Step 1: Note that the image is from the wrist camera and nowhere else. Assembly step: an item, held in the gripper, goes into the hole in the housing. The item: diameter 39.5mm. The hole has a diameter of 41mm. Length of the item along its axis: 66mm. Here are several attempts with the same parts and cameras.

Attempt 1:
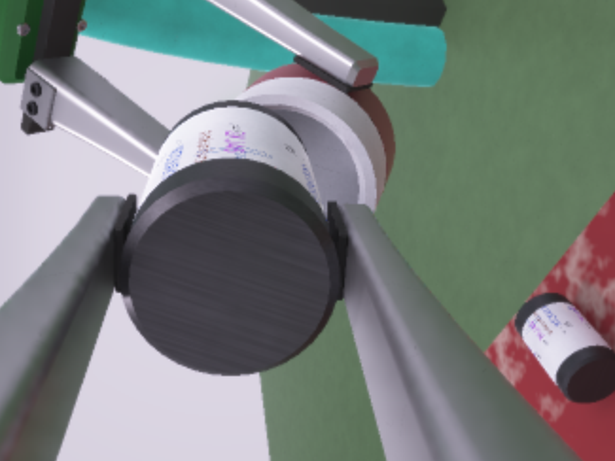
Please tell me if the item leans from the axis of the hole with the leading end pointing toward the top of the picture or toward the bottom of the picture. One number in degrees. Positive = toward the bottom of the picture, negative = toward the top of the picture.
6.2
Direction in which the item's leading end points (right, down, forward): [0.02, -0.33, 0.94]
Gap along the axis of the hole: 7.3 mm

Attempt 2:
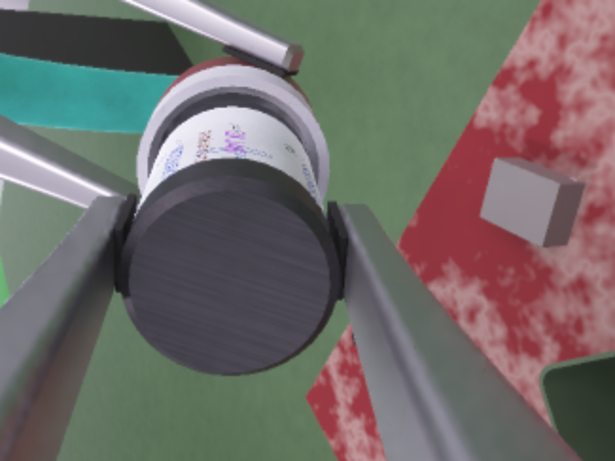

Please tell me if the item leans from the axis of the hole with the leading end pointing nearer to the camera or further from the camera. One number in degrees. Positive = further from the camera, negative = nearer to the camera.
0.0
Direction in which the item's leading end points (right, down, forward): [0.02, -0.33, 0.94]
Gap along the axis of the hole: 1.7 mm

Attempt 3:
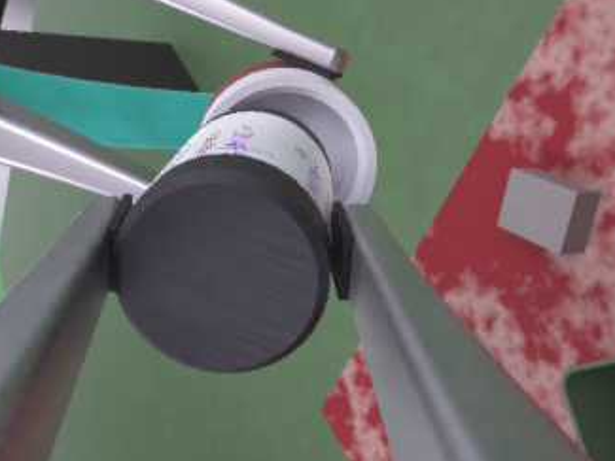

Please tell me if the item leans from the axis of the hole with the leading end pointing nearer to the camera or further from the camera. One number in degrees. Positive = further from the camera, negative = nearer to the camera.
1.9
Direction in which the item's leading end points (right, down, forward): [0.15, -0.29, 0.95]
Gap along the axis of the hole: 13.0 mm

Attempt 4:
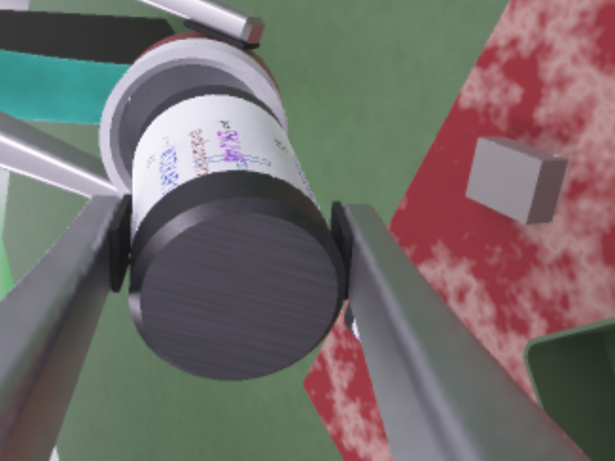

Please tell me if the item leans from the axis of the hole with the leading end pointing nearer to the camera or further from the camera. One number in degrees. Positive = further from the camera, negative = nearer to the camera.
-5.4
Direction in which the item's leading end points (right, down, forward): [-0.09, -0.44, 0.89]
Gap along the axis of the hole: 7.5 mm
